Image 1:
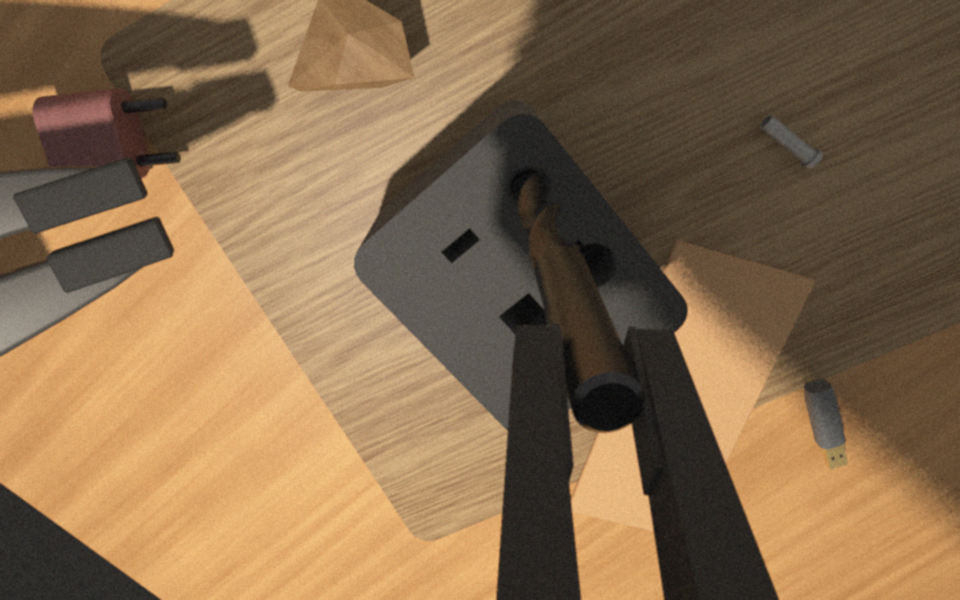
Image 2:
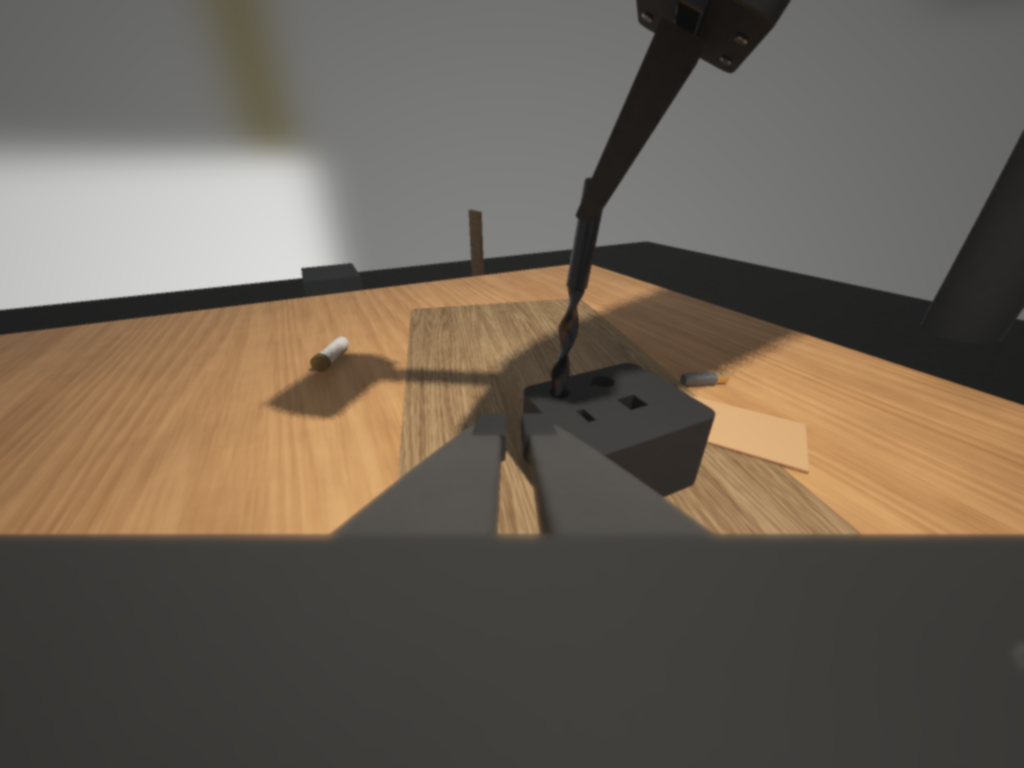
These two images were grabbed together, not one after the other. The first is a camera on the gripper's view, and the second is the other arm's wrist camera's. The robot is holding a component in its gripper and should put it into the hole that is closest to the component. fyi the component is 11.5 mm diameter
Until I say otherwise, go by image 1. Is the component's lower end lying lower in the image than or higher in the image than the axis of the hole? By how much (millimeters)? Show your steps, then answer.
Leading end at [529, 182], hole at [528, 188]
Gap along the axis ≈ 0.4 mm
Pushed straight in, it lands at [529, 182]
Its miss has a component of 6.4 px toward the top of the picture
Scale that way ≈ 3.21 px/mm
Offset = 6.4 / 3.21 = 2.0 mm
=> higher, 2.0 mm
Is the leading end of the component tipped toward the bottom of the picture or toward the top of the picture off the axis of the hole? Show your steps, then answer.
Leading end at [529, 182]
50 mm back along its center line: [550, 242]
If it were straight, that would be at [544, 222]
The difference has a component of 20.6 px toward the bottom of the picture
At about 4.01 px/mm, that's 20.6 / 4.01 = 5.1 mm
Its tail end leans asin(5.1 / 50) = 6° that way, so its leading end points toward the top of the picture
=> up
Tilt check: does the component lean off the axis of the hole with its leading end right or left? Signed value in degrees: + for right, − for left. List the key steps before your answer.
Leading end at [529, 182]
50 mm back along its center line: [550, 242]
If it were straight, that would be at [544, 222]
The difference has a component of 7.3 px right
At about 4.13 px/mm, that's 7.3 / 4.13 = 1.8 mm
Its tail end leans asin(1.8 / 50) = 2° that way, so its leading end points left
=> -2
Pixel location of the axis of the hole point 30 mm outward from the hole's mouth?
[536, 211]
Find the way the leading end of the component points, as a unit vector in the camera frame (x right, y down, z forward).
[-0.04, -0.45, 0.89]
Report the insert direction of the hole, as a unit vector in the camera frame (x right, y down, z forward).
[-0.01, -0.36, 0.93]
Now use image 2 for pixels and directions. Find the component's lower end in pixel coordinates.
[556, 391]
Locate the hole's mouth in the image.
[559, 392]
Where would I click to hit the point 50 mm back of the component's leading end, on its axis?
[571, 315]
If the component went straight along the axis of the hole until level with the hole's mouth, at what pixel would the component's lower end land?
[556, 392]
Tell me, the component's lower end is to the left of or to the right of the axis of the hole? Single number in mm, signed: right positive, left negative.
-2.0
